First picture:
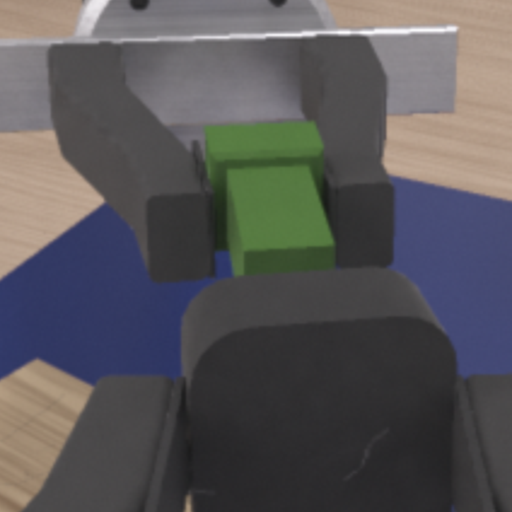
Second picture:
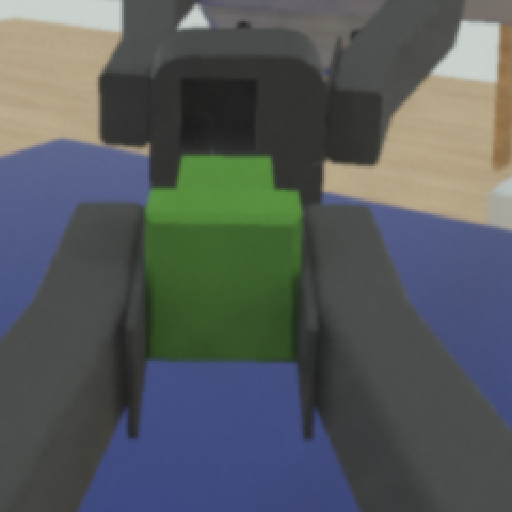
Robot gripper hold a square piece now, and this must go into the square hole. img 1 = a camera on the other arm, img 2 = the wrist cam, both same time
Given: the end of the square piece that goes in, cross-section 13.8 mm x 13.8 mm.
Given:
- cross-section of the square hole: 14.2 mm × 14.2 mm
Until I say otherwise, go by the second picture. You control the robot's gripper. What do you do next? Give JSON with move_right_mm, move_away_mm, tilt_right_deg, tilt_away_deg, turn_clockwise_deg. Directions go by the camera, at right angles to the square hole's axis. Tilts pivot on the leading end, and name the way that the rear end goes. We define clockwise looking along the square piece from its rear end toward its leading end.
{"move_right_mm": -1.6, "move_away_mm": -2.6, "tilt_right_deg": 1, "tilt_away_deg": 10, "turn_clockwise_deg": 0}
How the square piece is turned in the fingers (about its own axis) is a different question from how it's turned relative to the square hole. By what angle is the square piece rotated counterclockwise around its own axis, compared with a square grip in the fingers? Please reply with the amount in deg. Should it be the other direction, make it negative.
0
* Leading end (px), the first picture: (288, 286)
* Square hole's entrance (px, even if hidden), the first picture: (332, 350)
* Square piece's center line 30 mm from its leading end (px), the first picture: (265, 194)
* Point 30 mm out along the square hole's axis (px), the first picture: (297, 266)
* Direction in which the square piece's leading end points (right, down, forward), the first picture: [0.18, 0.45, -0.87]
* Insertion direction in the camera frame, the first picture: [0.19, 0.30, -0.93]
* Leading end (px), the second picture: (226, 198)
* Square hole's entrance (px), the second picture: (218, 114)
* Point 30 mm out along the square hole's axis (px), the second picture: (216, 188)
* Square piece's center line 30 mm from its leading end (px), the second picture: (223, 265)
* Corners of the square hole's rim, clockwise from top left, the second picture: (179, 77), (258, 78), (256, 151), (179, 150)
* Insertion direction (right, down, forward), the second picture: [-0.02, -0.32, 0.95]
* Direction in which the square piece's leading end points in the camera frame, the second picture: [-0.01, -0.16, 0.99]
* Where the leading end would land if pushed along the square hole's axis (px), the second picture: (226, 128)
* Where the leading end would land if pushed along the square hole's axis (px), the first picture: (320, 369)
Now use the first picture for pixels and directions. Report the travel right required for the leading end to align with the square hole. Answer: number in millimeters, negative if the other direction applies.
+2.4
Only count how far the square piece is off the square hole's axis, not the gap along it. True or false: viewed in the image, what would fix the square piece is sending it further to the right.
True
